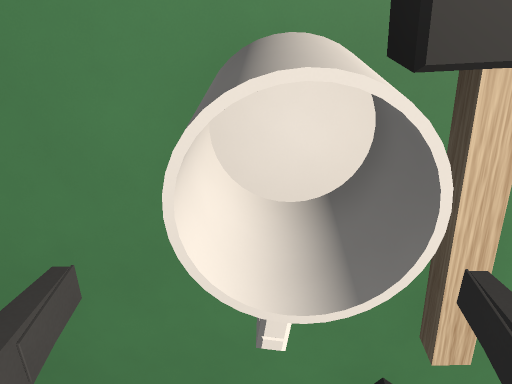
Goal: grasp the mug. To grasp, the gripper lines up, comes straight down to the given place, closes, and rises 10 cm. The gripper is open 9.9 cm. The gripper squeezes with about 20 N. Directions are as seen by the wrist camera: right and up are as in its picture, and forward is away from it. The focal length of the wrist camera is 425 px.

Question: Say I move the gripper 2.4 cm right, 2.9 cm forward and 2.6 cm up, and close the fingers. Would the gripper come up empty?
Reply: Yes.

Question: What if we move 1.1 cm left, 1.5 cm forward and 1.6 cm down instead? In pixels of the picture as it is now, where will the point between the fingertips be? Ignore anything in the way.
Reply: (228, 328)

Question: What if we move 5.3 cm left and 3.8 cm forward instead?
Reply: (110, 260)

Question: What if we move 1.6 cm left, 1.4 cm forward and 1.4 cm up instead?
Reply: (212, 226)
